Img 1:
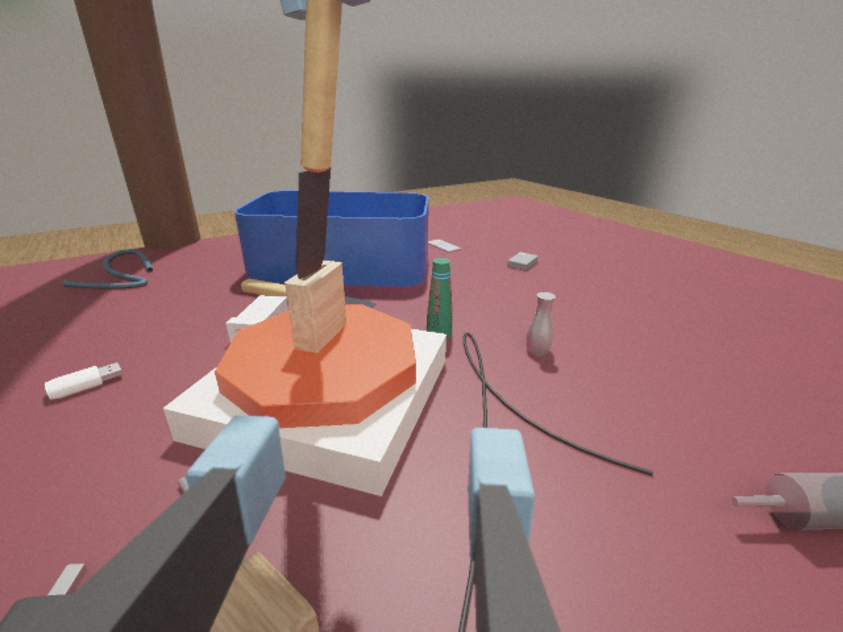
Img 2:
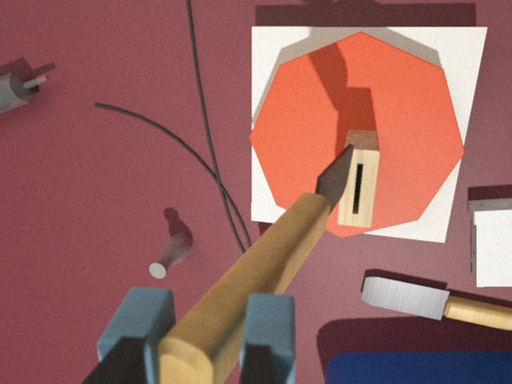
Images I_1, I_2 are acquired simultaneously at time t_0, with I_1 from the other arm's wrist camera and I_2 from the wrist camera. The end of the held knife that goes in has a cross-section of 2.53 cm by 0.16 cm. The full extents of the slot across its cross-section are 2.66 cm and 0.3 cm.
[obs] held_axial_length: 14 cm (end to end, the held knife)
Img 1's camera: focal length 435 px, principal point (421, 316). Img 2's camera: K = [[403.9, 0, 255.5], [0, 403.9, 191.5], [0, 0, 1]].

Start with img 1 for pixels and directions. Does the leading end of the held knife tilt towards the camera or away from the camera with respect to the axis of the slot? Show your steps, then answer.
If it were straight, the held knife would be seen about 69° from end-on
It's seen about 64° from end-on
Its back end leans 69 - 64 = 5° towards the camera, so its leading end points away from the camera
Answer: Away
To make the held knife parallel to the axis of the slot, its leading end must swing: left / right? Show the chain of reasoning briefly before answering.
Leading end at (310, 273)
50 mm back along its center line: (314, 185)
If it were straight, that would be at (299, 182)
The difference has a component of 14.8 px right
At about 2.02 px/mm, that's 14.8 / 2.02 = 7.3 mm
Its back end leans asin(7.3 / 50) = 8° that way, so its leading end points left
Answer: Right
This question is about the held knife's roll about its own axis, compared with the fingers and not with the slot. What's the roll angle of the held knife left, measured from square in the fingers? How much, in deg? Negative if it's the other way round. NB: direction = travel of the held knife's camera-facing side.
6
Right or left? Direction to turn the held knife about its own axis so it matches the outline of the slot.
Right
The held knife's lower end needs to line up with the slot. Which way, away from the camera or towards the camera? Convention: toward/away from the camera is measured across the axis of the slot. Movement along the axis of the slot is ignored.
Away
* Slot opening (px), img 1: (314, 272)
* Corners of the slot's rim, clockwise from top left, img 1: (300, 280), (323, 264), (327, 265), (305, 280)
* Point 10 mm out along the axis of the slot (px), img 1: (313, 256)
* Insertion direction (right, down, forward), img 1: [-0.01, 0.89, 0.46]
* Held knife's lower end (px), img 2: (349, 165)
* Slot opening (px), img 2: (357, 189)
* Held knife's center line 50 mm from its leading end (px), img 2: (320, 202)
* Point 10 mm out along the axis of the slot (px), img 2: (357, 196)
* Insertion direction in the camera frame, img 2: [0.25, -0.35, 0.90]
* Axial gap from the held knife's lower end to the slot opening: 4.4 mm
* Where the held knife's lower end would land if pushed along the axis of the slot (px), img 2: (350, 163)
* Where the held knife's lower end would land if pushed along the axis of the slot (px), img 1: (310, 281)
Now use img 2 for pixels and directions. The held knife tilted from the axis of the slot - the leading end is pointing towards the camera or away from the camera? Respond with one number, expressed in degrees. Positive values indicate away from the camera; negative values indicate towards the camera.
0
